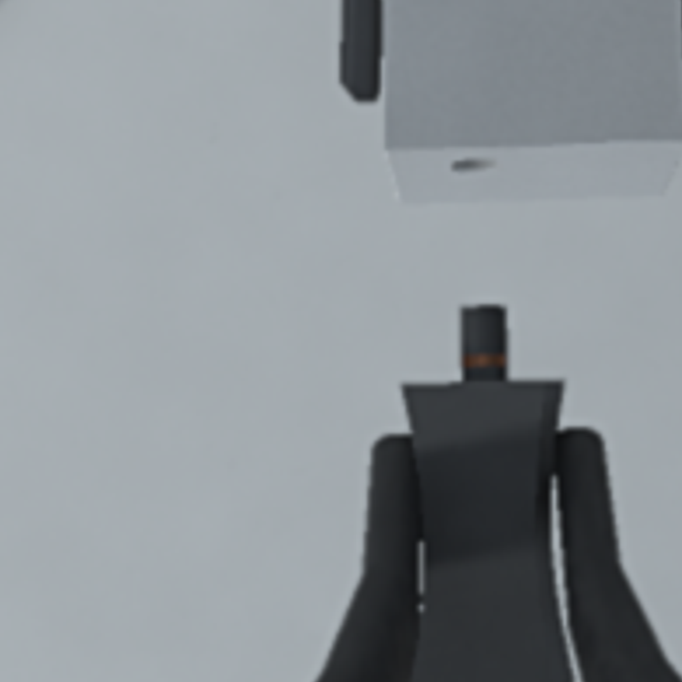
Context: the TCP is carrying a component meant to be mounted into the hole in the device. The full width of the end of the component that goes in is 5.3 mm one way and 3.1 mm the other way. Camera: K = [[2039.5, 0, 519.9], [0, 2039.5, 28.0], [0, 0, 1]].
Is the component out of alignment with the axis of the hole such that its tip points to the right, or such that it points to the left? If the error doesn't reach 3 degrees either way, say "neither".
neither
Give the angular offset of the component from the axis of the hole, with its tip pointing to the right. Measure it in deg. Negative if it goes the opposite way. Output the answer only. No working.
0
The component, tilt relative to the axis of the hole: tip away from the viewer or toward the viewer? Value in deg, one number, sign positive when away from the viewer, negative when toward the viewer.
-4
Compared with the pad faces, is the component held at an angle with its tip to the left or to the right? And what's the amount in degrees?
0 degrees
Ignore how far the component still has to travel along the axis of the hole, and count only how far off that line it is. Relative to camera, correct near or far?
Far
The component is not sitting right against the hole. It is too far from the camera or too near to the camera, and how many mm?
Too near to the camera, by 19.3 mm.
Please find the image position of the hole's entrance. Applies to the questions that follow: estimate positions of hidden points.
[477, 166]
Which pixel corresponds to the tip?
[483, 306]
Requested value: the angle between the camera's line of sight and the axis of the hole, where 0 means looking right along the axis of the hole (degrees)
80 degrees
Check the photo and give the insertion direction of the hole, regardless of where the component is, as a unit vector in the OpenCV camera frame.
[-0.04, -0.97, 0.25]
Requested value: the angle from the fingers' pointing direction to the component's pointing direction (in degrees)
62 degrees
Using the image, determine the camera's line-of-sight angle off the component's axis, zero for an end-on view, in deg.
87 degrees
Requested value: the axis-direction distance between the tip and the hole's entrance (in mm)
13.8 mm
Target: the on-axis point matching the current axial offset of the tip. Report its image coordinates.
[482, 333]
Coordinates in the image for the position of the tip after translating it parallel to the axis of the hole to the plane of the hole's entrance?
[477, 118]
